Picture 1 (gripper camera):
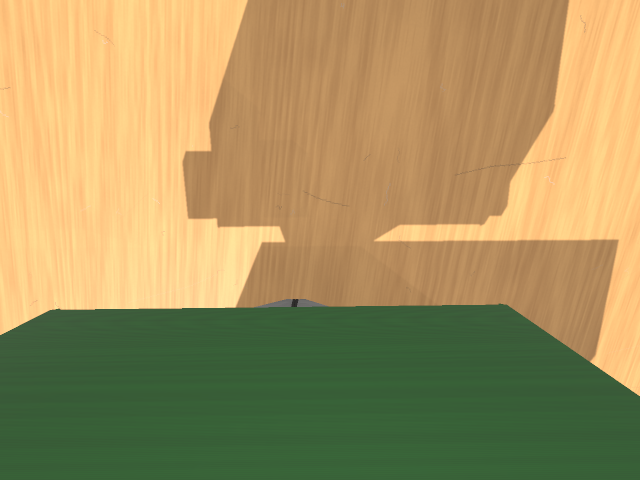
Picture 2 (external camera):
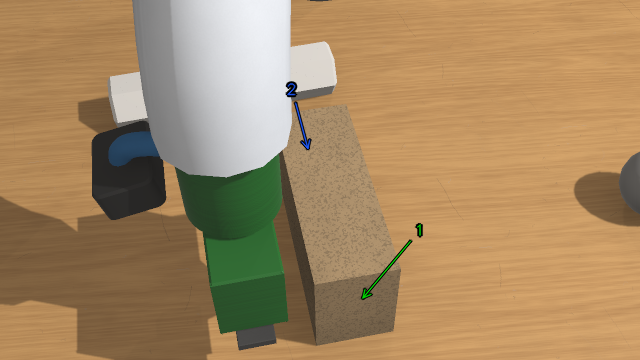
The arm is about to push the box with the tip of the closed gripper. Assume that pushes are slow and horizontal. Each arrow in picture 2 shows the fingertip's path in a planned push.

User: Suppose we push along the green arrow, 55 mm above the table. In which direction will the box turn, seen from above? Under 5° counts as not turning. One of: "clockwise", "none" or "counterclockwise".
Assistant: clockwise
